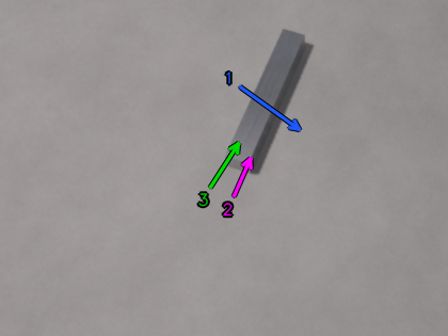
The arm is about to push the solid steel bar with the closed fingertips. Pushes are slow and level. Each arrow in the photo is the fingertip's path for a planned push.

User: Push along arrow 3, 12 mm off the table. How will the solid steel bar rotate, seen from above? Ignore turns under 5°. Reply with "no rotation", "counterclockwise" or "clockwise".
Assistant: no rotation
